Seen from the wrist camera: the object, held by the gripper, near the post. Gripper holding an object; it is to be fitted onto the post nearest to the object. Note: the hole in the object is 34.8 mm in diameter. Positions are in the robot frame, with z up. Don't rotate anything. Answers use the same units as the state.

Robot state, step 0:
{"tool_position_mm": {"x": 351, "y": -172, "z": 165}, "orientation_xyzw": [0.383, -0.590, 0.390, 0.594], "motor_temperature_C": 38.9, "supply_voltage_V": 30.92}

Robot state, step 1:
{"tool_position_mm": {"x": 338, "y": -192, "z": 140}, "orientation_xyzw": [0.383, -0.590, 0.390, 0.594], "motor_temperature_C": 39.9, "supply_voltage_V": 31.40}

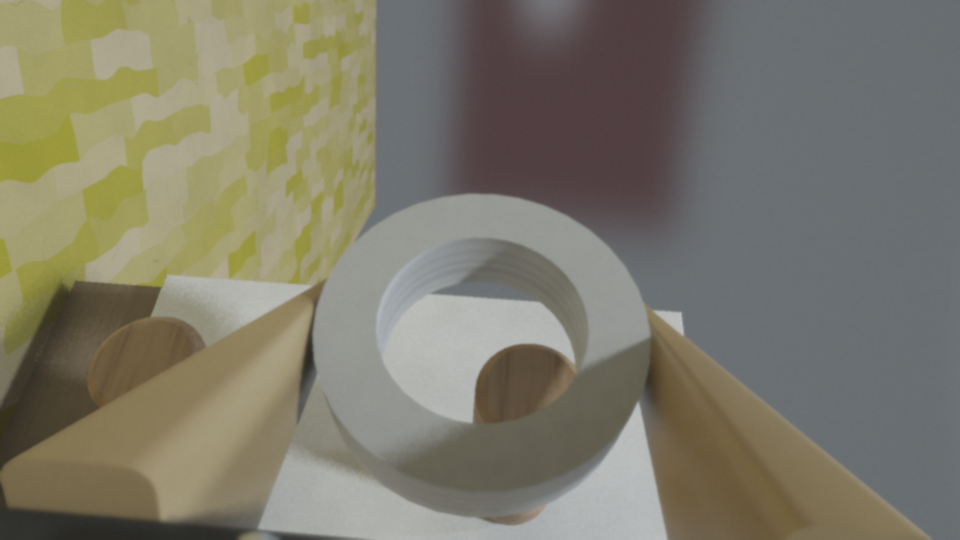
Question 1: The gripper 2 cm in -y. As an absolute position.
{"x": 338, "y": -212, "z": 140}
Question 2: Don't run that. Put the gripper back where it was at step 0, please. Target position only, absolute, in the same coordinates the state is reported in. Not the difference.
{"x": 351, "y": -172, "z": 165}
